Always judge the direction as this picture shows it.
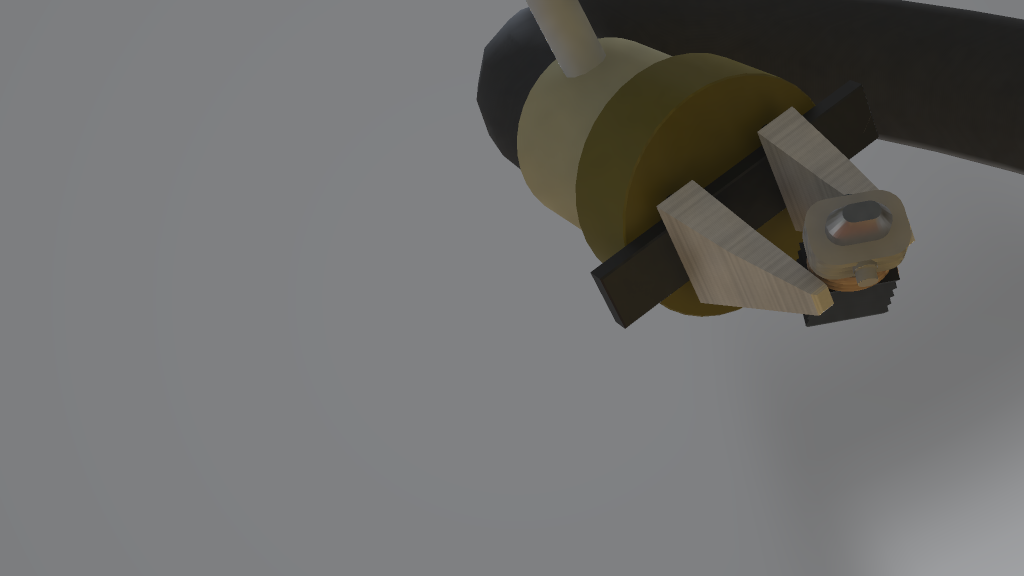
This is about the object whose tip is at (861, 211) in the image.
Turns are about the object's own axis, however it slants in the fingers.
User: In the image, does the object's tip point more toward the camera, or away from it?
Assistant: toward
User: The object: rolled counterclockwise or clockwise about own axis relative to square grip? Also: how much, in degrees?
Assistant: clockwise, 29.2°
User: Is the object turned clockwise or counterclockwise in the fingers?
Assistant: clockwise
